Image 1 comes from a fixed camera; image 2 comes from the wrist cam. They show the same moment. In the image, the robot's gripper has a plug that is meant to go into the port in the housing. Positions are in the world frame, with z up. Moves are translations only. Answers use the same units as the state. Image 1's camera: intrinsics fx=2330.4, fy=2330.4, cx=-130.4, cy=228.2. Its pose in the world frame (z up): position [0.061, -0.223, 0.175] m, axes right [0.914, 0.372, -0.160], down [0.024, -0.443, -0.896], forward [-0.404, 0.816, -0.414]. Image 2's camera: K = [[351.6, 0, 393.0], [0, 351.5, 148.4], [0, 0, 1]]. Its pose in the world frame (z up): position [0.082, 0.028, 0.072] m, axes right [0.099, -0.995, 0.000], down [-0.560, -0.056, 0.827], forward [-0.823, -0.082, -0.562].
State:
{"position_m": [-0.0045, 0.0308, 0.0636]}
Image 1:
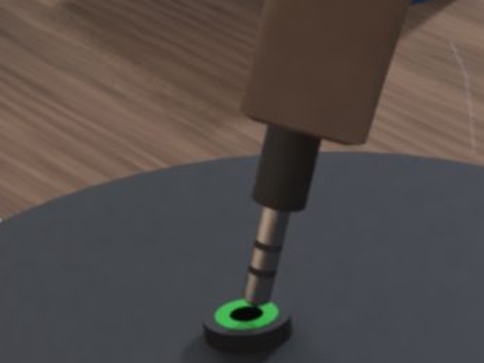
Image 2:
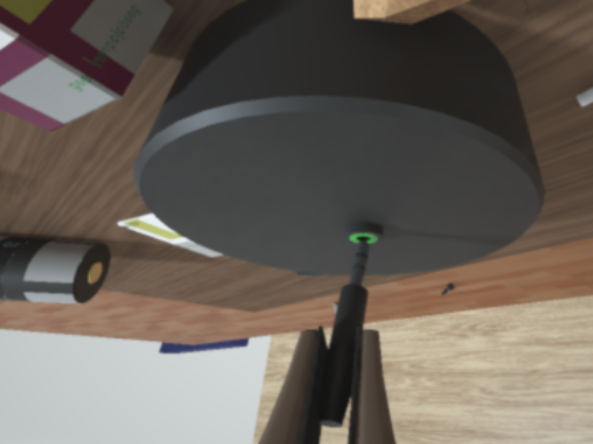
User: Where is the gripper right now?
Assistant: [-0.0045, 0.0308, 0.0636]
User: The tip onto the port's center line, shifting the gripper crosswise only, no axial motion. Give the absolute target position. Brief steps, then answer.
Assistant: Now at [-0.0045, 0.0308, 0.0636]
Move by [-0.0013, 0.0001, 0.0000]
x: -0.0045 - 0.0013 = -0.0058
y: 0.0308 + 0.0001 = 0.0309
z: 0.0636 + 0.0000 = 0.0636
Final answer: [-0.0058, 0.0309, 0.0636]
